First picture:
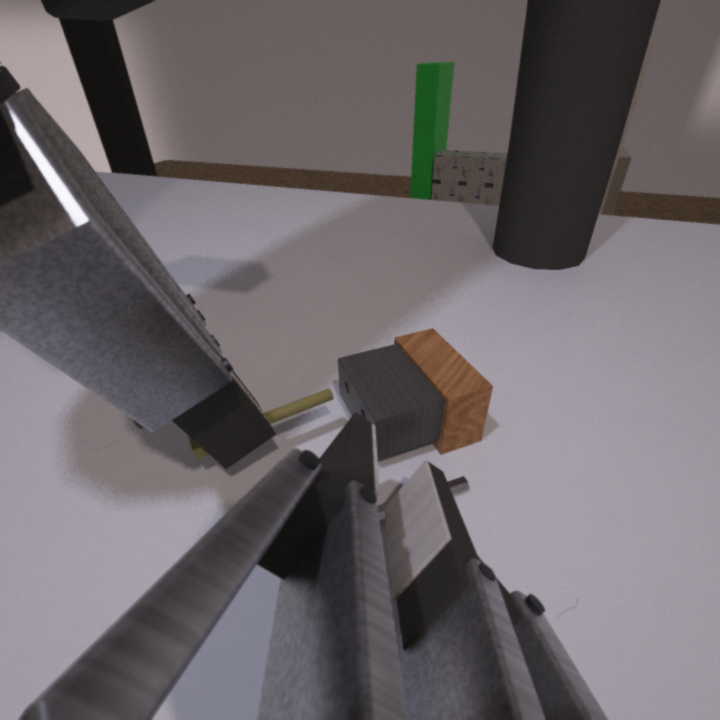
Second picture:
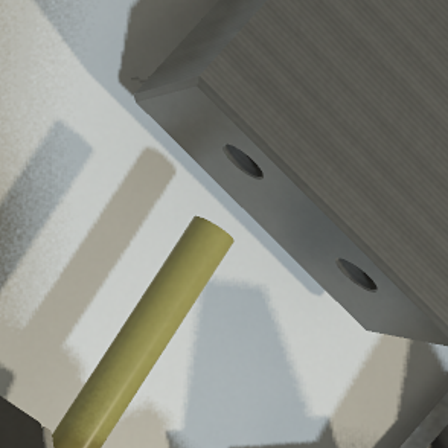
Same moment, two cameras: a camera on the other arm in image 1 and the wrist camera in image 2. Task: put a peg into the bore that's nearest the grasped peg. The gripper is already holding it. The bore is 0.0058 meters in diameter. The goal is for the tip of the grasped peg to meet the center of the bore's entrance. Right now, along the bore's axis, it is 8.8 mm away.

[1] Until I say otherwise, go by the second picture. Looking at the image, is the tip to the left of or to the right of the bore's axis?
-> right

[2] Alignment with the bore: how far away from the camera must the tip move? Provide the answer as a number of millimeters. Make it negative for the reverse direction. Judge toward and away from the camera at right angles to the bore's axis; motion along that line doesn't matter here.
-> 0.4

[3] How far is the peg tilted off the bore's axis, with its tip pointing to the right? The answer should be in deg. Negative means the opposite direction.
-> -8

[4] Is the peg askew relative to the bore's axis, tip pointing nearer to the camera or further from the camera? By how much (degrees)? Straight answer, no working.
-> 2 degrees nearer
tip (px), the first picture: [330, 394]
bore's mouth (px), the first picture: [346, 387]
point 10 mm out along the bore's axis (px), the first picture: [326, 393]
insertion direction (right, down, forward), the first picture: [0.93, -0.23, 0.29]
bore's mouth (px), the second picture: [242, 161]
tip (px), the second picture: [213, 229]
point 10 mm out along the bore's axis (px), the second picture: [189, 222]
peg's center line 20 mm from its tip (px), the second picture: [123, 368]
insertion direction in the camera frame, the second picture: [0.67, -0.73, 0.13]
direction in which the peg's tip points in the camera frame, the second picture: [0.56, -0.82, 0.11]
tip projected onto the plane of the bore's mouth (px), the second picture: [260, 175]
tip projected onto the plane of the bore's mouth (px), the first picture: [348, 389]

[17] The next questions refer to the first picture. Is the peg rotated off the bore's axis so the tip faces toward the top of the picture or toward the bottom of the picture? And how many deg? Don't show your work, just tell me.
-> 6 degrees up

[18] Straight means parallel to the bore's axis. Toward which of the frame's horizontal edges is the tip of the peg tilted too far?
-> Toward the top edge

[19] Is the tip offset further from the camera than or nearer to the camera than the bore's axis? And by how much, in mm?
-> 2.6 mm nearer
